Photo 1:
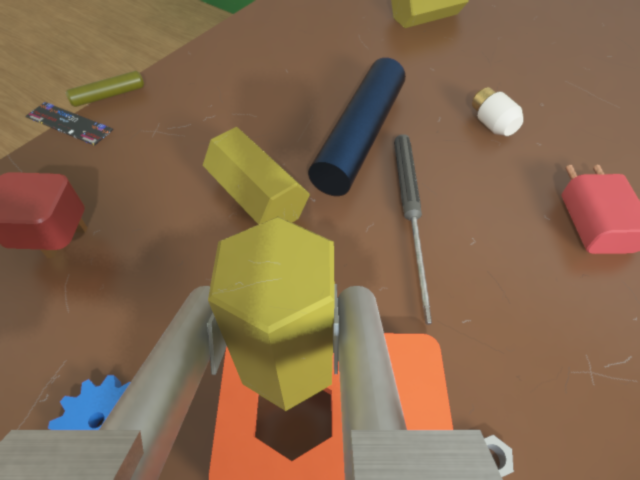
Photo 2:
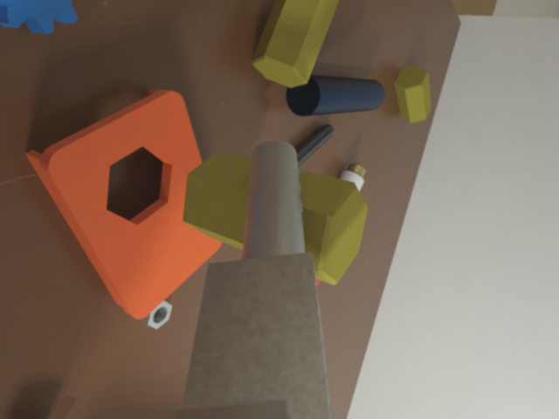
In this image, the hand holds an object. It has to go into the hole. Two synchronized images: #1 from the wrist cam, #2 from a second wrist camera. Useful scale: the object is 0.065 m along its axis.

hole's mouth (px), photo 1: [293, 412]
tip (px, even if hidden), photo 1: [288, 360]
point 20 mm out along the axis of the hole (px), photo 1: [292, 398]
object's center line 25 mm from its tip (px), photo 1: [283, 332]
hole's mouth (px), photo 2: [141, 185]
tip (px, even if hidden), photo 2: [211, 194]
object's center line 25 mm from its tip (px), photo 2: [257, 208]
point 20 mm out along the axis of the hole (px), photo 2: [169, 197]
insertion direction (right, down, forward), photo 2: [-0.82, -0.28, 0.51]
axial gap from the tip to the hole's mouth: 37 mm
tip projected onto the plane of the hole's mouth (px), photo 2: [155, 173]
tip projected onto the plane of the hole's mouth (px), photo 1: [291, 391]

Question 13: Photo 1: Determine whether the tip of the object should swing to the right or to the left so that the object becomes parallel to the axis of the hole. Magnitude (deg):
1° left

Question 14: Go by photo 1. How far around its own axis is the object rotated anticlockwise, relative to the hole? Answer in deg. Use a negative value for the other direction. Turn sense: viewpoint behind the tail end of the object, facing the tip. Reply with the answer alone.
0

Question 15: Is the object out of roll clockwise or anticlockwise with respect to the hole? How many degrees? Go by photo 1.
0°

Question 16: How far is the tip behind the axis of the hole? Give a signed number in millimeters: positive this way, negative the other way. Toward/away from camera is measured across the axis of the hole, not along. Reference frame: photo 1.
9

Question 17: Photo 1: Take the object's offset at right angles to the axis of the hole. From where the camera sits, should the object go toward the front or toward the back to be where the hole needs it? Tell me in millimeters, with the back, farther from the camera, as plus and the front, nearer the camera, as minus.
-9 mm

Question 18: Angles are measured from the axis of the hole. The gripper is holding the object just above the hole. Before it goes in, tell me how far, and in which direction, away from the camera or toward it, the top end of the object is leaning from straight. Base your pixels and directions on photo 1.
2 degrees, away from the camera
